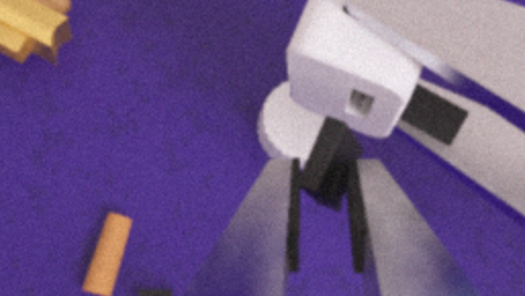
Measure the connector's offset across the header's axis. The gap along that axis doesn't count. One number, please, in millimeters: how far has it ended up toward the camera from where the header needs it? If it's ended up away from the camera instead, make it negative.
-6 mm
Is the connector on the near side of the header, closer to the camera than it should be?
No
